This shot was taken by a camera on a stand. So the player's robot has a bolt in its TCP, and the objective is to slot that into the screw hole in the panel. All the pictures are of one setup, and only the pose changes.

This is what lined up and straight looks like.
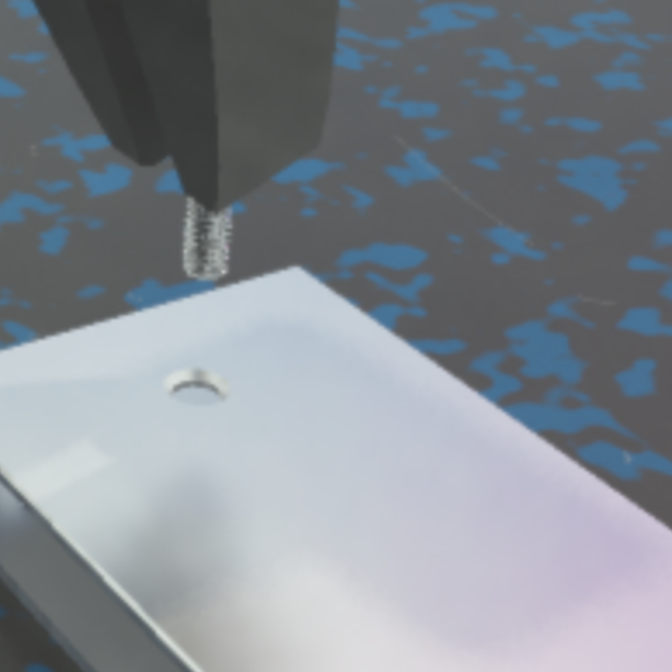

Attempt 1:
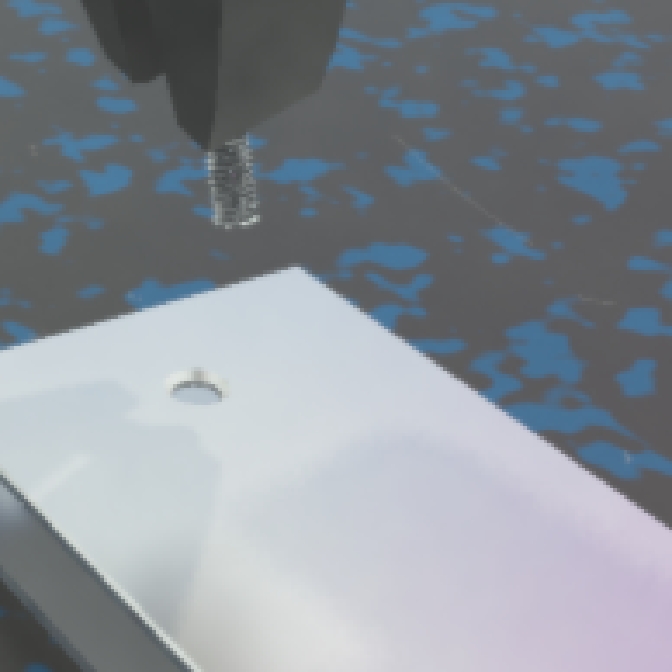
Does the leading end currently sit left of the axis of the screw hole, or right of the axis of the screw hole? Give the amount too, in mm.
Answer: right, 3 mm
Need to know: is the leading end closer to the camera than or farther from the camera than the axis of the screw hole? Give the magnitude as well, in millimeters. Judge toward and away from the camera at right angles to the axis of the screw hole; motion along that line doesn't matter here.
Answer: closer, 3 mm
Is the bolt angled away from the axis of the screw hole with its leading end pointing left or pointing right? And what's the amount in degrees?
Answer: right, 11 degrees
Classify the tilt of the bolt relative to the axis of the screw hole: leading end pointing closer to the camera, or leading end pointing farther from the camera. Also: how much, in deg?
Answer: closer, 15 degrees
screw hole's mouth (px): [197, 386]
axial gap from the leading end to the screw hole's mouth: 24 mm

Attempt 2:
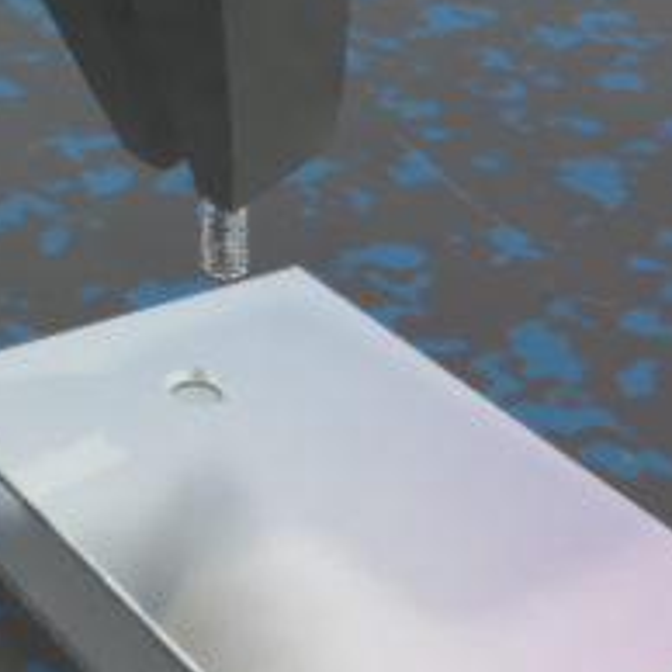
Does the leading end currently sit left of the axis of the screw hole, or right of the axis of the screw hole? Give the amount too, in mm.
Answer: right, 2 mm
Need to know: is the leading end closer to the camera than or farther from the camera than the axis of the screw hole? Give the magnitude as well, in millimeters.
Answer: farther, 2 mm
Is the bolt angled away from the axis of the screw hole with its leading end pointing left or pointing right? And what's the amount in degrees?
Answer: right, 3 degrees
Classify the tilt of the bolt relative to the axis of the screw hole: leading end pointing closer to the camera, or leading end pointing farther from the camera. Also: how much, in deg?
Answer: farther, 3 degrees
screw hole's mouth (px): [197, 386]
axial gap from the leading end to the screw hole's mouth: 15 mm

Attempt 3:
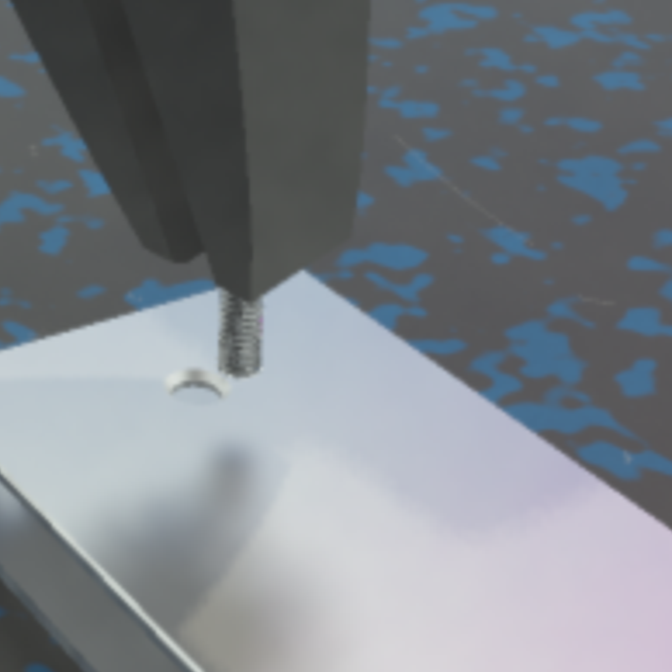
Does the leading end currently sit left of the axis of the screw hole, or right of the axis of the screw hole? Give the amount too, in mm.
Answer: right, 5 mm
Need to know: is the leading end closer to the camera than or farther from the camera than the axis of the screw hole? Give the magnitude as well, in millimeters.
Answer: closer, 5 mm
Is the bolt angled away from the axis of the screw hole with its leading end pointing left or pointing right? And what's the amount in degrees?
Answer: right, 2 degrees
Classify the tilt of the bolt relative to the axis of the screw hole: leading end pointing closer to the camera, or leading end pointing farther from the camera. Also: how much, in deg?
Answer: closer, 7 degrees
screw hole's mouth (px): [197, 386]
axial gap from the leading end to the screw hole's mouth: 6 mm

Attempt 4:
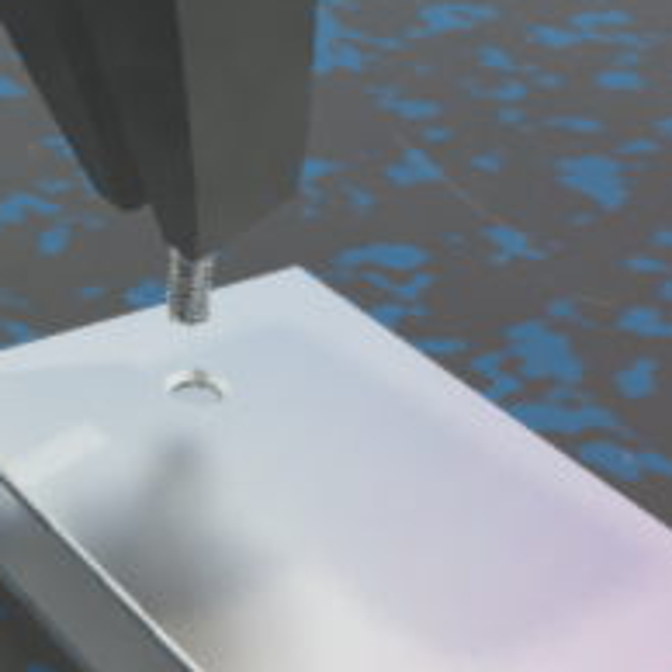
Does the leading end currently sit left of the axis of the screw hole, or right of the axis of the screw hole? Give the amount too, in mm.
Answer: left, 2 mm
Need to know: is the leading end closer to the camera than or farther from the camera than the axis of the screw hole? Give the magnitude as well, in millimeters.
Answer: 0 mm
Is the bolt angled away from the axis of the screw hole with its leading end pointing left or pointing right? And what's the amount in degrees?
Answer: 0 degrees
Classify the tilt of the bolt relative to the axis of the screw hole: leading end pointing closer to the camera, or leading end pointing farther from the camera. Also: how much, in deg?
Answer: closer, 4 degrees
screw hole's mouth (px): [197, 386]
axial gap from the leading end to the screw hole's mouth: 9 mm

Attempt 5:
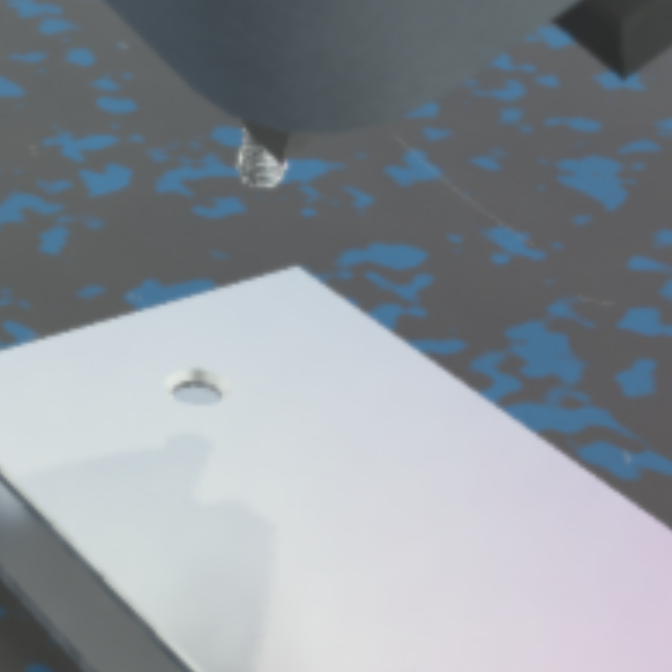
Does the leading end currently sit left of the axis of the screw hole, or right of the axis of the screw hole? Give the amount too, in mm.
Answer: right, 5 mm
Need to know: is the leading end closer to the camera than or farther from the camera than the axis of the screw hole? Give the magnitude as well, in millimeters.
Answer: closer, 2 mm
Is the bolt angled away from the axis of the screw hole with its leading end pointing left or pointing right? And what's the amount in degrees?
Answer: left, 3 degrees
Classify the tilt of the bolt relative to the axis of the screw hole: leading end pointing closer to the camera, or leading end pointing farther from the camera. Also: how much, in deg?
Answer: farther, 19 degrees
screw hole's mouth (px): [197, 386]
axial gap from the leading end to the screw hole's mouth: 29 mm

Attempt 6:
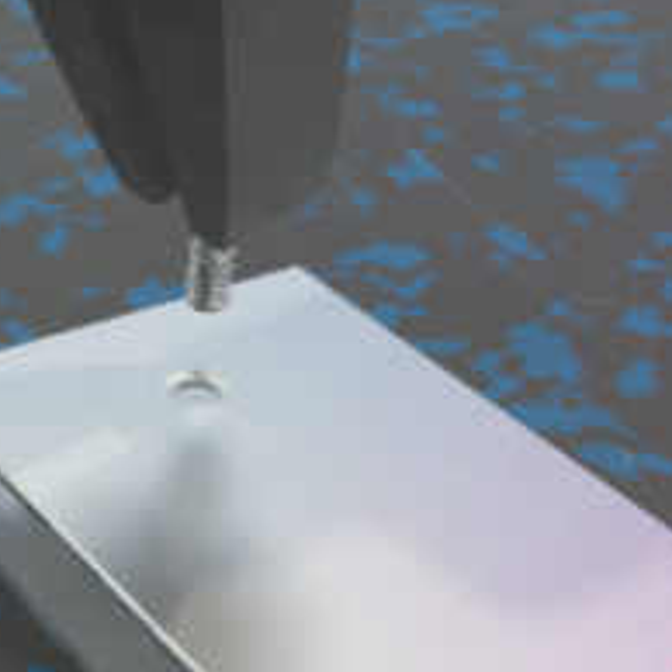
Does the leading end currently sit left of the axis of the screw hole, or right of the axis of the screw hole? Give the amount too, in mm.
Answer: right, 1 mm
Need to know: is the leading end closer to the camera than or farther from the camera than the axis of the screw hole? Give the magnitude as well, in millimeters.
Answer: farther, 2 mm
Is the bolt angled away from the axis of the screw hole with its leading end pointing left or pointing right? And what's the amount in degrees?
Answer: left, 1 degree
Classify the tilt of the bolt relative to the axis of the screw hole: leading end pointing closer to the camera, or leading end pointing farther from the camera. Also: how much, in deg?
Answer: farther, 1 degree
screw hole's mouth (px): [197, 386]
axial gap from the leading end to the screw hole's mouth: 10 mm
